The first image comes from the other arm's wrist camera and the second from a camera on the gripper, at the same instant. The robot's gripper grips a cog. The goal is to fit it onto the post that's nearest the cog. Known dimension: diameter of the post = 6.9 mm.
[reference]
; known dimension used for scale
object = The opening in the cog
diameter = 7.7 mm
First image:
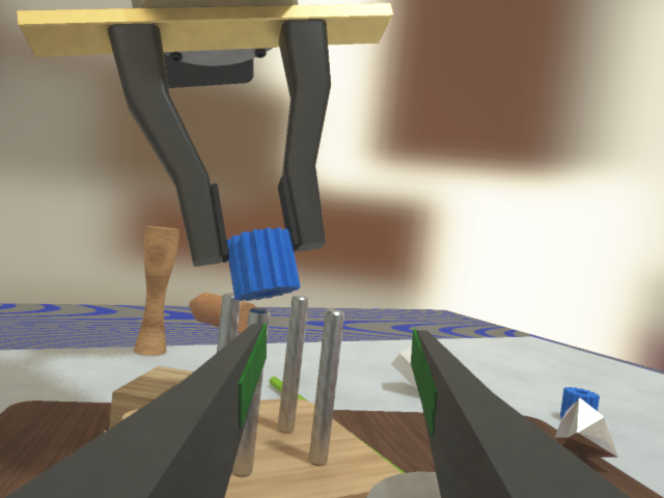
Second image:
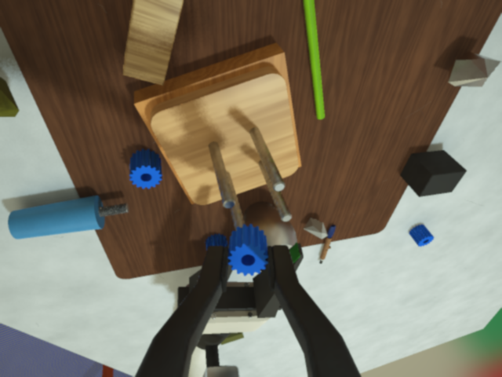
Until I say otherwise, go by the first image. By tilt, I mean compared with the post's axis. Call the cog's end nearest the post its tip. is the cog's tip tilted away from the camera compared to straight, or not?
no
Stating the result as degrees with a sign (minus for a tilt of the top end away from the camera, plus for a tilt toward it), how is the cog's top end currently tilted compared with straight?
-17°
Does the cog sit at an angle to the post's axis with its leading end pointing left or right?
Right
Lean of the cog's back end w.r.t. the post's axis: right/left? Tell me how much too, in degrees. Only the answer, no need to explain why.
Left, 16°
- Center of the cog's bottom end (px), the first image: (268, 293)
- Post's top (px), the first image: (259, 309)
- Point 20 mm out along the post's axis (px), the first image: (266, 248)
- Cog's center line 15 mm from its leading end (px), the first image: (260, 250)
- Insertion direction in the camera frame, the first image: [-0.11, 0.99, 0.05]
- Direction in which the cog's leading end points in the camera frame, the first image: [0.20, 0.96, -0.21]
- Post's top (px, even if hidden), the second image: (242, 234)
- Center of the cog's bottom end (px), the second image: (248, 239)
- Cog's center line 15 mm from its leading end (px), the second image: (248, 255)
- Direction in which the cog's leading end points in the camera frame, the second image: [-0.01, -0.43, 0.90]
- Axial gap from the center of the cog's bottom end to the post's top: 5 mm
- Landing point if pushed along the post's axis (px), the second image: (246, 232)
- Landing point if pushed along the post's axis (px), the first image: (266, 309)
